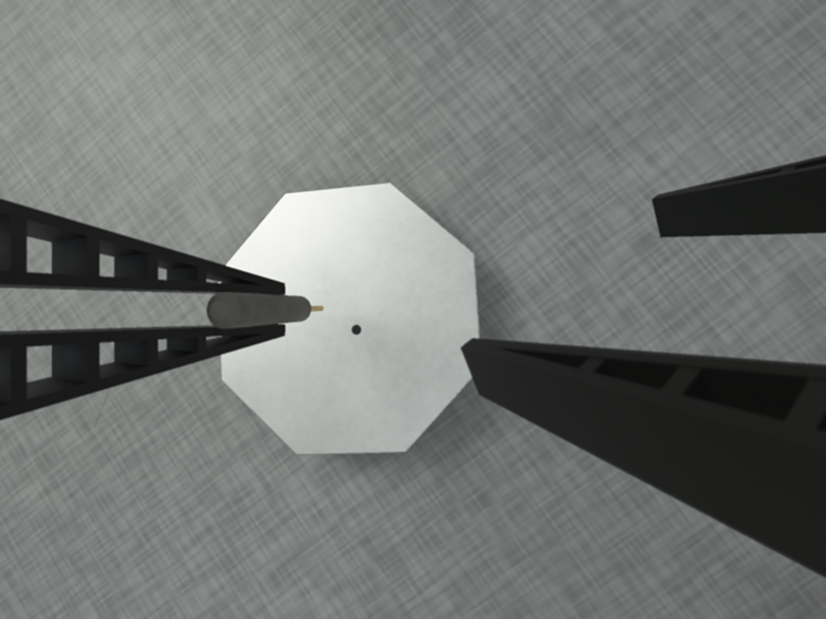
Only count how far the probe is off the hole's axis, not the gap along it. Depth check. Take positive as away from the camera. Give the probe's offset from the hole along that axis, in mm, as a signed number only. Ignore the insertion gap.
+9.8

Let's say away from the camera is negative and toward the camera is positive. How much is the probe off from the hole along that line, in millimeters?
-9.8 mm

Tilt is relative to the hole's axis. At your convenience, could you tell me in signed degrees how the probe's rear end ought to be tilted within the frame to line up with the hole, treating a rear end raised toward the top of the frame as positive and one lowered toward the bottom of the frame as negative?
+3.6°

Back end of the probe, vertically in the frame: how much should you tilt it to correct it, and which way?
3.6°, up

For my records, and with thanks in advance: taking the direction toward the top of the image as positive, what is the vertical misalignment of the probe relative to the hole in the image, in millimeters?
+6.0 mm
